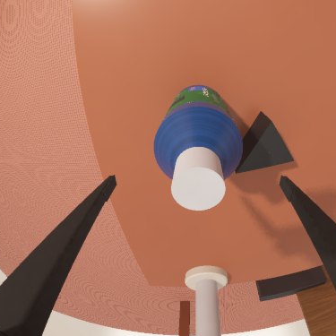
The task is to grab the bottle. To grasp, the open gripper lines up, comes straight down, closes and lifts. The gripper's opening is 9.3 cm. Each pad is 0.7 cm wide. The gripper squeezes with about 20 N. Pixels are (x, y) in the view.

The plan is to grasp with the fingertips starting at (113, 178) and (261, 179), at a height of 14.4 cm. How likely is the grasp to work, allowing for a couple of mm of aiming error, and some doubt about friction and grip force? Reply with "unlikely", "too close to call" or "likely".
too close to call
